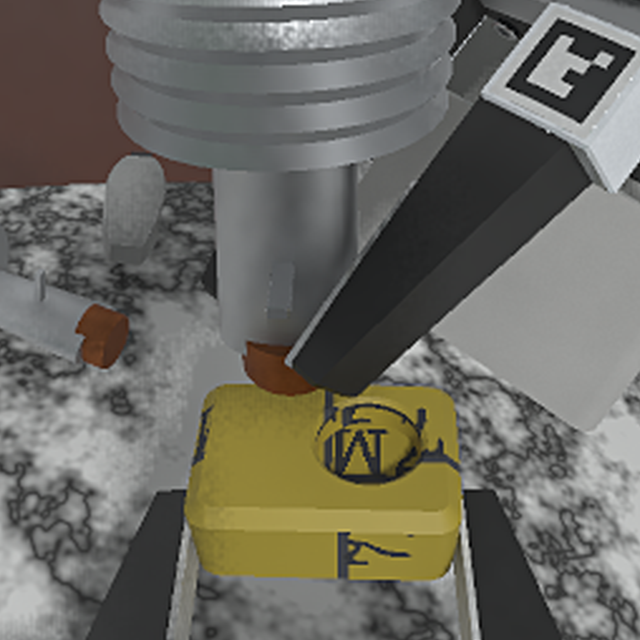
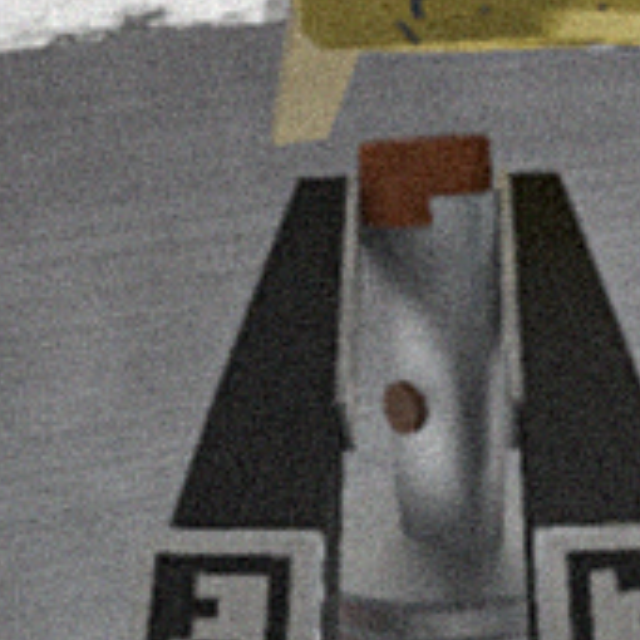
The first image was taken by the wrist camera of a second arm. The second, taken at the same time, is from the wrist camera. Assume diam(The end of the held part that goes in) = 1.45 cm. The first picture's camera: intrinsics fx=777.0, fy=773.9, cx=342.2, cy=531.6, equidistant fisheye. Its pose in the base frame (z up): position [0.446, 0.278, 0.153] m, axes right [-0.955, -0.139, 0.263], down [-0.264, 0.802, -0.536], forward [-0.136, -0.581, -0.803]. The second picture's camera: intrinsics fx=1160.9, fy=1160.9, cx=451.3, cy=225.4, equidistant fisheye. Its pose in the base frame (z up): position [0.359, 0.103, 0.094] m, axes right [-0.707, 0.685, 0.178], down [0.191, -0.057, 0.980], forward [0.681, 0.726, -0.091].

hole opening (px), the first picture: (369, 438)
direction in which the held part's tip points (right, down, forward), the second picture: [-0.06, -0.99, -0.13]
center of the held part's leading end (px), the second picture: (423, 138)
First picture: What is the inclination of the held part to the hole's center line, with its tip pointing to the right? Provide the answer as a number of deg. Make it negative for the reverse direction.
-1
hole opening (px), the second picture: (543, 43)
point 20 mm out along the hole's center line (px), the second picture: (545, 235)
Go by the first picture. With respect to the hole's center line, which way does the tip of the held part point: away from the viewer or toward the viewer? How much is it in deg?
away, 2°
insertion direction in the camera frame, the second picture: [-0.02, -0.99, -0.13]
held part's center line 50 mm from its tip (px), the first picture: (281, 49)
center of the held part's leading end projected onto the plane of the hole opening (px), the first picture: (294, 406)
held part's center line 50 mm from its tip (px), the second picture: (453, 570)
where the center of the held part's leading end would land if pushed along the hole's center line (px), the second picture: (421, 46)
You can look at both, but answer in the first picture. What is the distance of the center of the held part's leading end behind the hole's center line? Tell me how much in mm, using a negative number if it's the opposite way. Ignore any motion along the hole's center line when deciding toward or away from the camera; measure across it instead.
7
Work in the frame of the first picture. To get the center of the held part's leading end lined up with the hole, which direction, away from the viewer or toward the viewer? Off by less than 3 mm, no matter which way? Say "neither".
toward
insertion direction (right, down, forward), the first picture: [0.00, 0.55, 0.84]
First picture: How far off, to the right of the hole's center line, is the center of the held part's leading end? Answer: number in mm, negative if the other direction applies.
-12
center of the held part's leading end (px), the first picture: (291, 361)
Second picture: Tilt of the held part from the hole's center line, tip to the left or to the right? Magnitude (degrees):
left, 3°
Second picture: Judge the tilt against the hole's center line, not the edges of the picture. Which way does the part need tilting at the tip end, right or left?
Right
